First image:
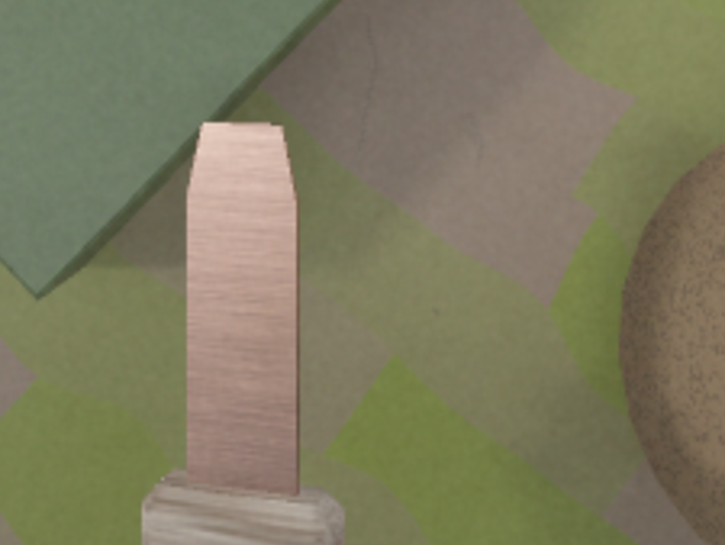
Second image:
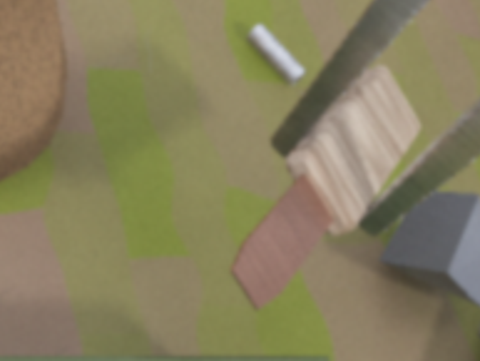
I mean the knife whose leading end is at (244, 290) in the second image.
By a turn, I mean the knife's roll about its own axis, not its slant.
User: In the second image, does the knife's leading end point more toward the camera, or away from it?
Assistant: toward
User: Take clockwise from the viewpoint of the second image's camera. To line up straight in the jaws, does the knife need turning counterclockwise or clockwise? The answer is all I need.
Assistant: counterclockwise
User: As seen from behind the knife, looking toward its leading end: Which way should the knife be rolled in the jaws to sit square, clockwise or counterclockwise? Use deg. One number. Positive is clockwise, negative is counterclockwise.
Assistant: 19
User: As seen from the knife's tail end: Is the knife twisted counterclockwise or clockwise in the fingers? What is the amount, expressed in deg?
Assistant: counterclockwise, 19 degrees
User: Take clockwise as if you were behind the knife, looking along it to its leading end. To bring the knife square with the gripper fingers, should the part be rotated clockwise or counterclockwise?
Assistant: clockwise
